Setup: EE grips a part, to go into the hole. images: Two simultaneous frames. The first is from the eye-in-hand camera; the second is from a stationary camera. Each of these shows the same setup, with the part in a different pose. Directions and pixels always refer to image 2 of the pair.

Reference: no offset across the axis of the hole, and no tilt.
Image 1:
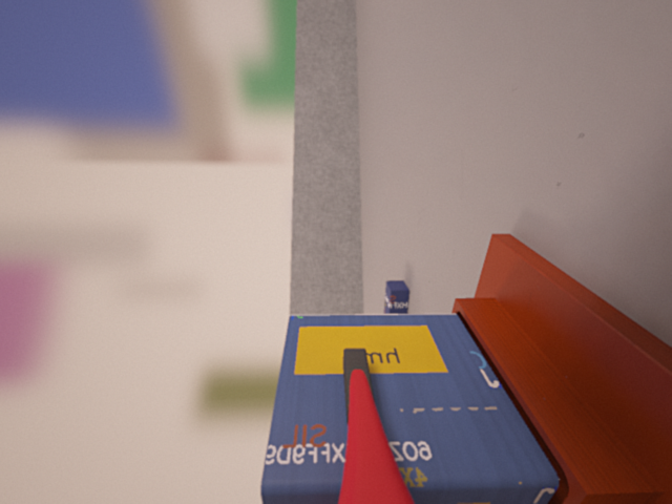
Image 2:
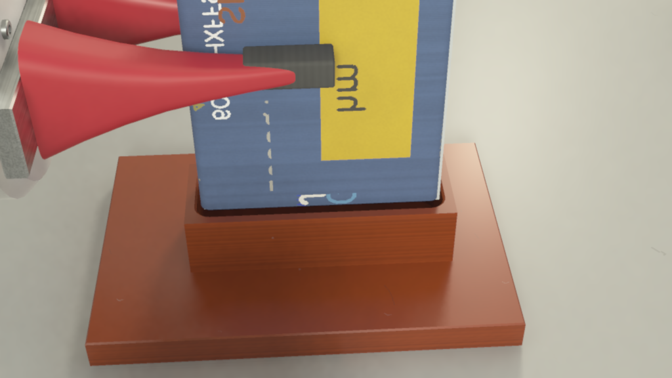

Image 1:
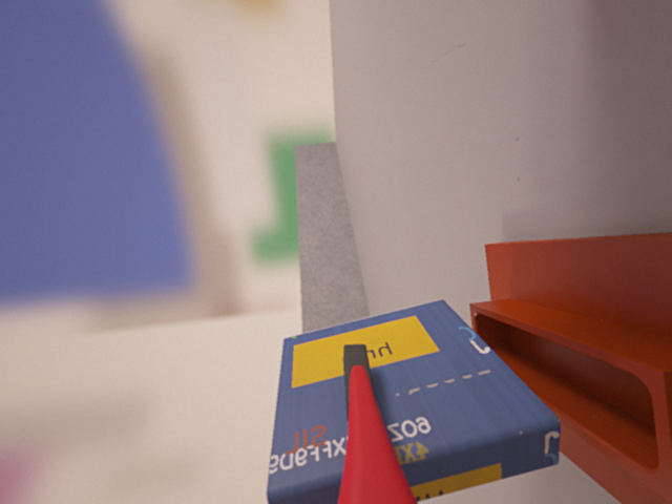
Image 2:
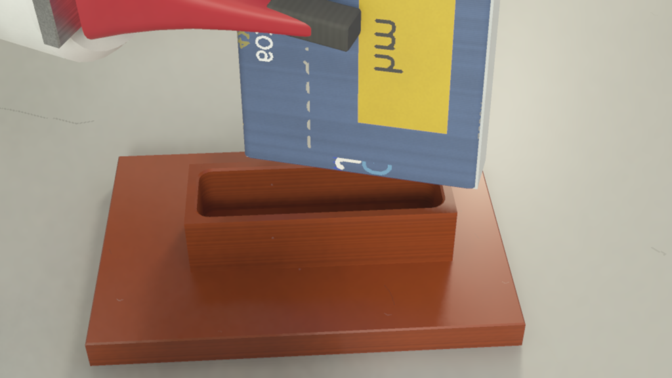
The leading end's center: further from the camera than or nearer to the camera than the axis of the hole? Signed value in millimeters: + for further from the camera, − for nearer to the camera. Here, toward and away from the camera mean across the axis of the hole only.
+3.3

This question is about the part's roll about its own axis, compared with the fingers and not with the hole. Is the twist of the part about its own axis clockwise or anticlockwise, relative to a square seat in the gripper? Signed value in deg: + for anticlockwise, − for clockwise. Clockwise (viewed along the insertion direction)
+9

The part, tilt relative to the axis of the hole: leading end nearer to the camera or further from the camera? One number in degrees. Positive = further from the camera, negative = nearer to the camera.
-7

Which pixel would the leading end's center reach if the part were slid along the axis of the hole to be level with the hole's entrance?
(363,180)

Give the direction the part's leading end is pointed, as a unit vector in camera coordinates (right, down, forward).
[0.01, 0.84, 0.54]

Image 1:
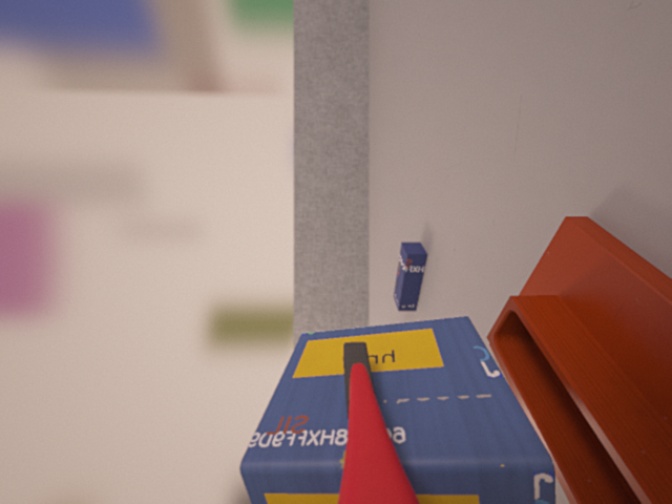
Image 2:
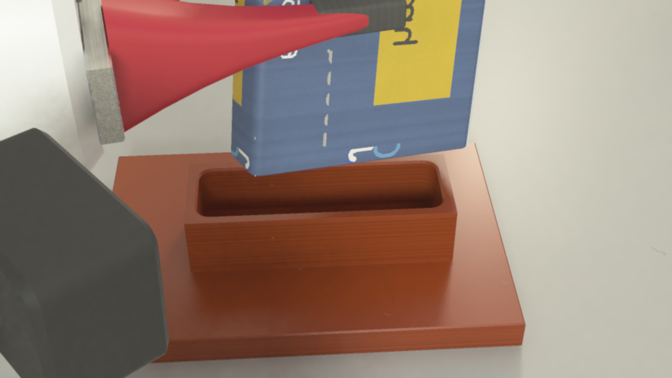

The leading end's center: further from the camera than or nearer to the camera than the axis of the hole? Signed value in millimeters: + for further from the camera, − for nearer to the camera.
-0.2

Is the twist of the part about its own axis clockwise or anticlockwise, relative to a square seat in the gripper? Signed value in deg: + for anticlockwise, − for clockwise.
+11

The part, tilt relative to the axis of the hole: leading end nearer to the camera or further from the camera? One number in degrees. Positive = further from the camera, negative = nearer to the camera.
-16

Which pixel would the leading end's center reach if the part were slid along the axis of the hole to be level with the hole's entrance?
(351,188)

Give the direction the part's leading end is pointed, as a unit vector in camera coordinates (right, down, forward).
[-0.07, 0.91, 0.41]

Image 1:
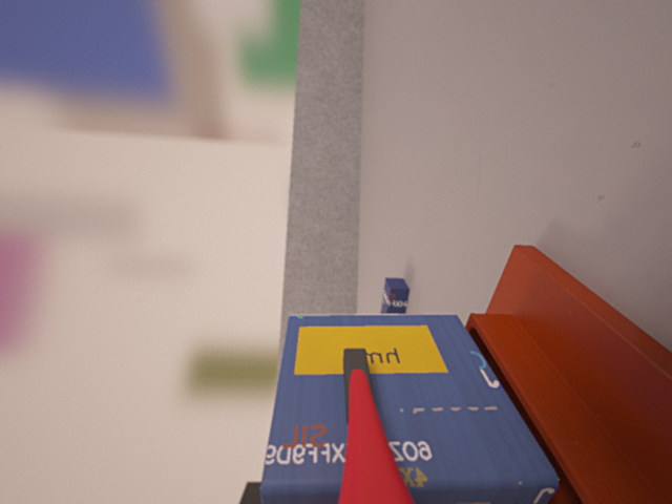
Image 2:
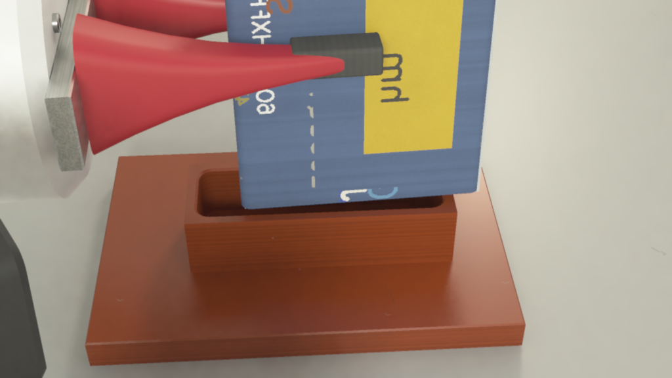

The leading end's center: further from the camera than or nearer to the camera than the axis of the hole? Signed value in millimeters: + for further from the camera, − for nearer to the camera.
+0.2

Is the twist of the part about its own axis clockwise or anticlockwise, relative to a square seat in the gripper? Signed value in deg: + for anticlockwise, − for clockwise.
0

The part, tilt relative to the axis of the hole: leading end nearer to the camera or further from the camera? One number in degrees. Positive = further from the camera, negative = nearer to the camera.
-3

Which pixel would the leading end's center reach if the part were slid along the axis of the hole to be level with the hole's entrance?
(357,187)

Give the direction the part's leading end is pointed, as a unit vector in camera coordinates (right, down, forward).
[0.01, 0.80, 0.60]
